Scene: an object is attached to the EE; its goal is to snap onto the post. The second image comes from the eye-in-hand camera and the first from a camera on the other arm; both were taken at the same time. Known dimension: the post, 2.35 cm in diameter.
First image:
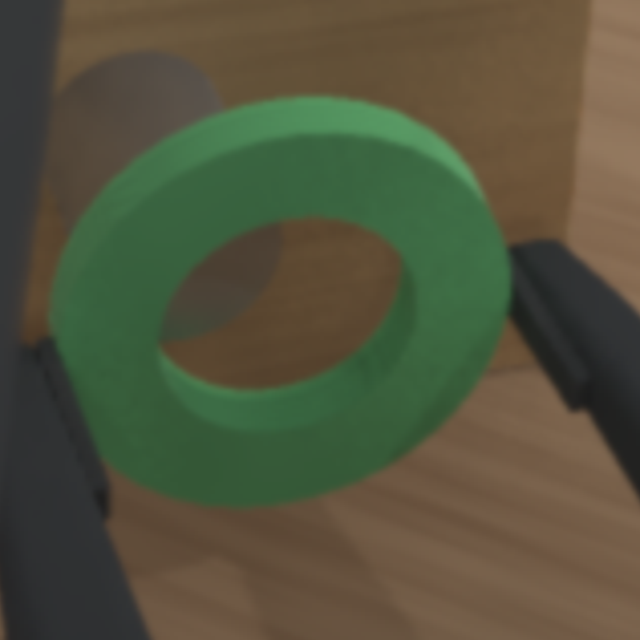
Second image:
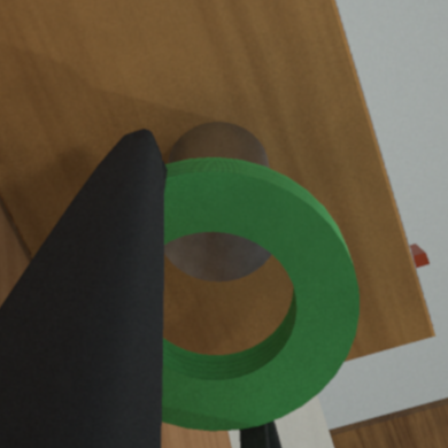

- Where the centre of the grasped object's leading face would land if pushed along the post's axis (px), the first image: (269, 275)
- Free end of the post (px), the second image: (218, 229)
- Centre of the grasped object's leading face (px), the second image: (214, 286)
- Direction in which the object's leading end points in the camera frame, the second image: [0.03, -0.24, 0.97]
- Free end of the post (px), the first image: (186, 259)
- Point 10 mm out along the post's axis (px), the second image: (218, 259)
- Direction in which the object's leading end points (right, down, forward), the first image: [-0.26, -0.42, 0.87]
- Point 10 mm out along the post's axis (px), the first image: (210, 312)
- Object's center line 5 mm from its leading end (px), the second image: (213, 301)
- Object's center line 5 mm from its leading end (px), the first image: (284, 314)
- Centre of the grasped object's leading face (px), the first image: (275, 286)
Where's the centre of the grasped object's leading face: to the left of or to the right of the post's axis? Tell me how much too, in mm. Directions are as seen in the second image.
Left, 0.9 mm
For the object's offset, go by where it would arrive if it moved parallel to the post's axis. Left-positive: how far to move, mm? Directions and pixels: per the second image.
-0.9 mm
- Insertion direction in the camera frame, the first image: [-0.34, -0.41, 0.85]
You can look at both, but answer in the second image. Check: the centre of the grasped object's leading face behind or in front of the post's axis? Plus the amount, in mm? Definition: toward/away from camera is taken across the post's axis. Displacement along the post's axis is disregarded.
Behind, 11.2 mm
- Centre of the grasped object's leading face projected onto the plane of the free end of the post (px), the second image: (214, 279)
